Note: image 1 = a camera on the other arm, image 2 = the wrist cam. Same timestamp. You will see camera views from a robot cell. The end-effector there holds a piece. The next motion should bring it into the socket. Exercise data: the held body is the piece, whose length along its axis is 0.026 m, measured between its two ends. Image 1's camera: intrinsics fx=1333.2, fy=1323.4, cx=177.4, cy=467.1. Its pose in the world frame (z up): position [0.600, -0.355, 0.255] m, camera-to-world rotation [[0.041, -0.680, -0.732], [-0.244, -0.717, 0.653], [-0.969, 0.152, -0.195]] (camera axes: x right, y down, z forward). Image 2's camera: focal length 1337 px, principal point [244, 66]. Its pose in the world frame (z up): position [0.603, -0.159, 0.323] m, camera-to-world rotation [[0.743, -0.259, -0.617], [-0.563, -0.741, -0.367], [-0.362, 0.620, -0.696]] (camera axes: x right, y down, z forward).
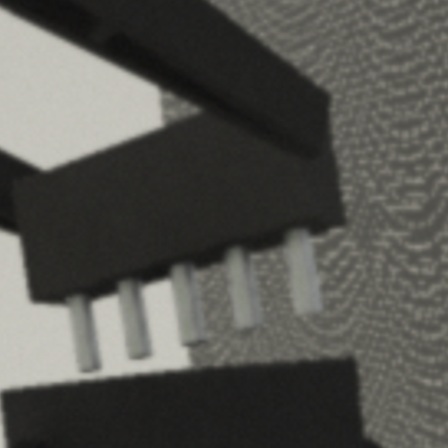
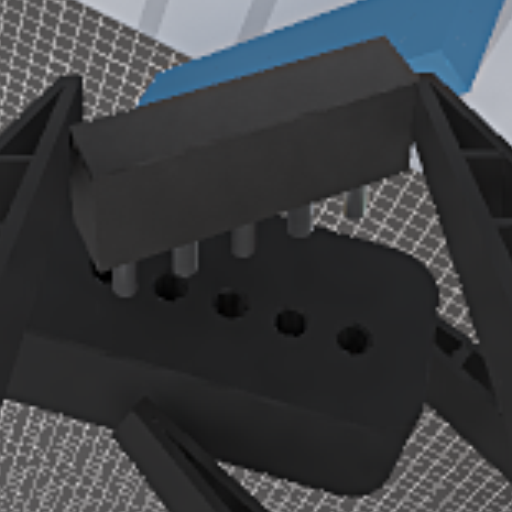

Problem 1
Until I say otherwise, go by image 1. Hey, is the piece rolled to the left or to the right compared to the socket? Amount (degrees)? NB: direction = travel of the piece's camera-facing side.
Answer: 37° right
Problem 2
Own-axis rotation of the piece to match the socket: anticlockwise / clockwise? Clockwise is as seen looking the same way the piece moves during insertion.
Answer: clockwise
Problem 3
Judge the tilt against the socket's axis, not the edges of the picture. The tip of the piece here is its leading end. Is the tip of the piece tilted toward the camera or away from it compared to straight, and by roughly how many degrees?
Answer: Toward the camera, 9°
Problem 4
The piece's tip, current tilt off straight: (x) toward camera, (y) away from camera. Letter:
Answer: x
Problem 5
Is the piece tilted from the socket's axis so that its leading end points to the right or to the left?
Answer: right
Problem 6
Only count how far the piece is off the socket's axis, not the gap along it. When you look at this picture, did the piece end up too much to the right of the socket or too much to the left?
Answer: right
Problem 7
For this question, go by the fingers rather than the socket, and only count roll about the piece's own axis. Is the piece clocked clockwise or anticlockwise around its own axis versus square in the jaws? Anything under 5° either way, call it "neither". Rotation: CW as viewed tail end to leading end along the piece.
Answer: anticlockwise
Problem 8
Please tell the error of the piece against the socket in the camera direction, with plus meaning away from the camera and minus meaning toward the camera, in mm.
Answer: +2.6 mm
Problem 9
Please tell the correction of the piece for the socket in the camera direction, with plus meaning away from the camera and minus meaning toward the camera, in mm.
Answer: -2.6 mm
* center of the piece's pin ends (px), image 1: [193, 343]
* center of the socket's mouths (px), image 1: [149, 376]
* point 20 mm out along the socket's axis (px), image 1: [130, 209]
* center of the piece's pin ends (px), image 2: [243, 247]
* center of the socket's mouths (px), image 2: [230, 302]
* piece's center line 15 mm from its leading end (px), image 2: [245, 165]
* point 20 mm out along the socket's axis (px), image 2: [259, 201]
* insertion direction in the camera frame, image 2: [-0.17, 0.71, 0.68]
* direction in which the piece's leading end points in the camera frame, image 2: [-0.02, 0.75, 0.66]
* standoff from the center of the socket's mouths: 0.34 cm
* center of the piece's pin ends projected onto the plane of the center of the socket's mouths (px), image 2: [238, 263]
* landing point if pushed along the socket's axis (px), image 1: [196, 370]
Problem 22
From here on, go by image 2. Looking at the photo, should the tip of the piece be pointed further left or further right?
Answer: It should be pointed further left.
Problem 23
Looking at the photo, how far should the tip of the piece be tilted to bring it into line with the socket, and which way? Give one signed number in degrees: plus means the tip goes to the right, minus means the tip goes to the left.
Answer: -9°
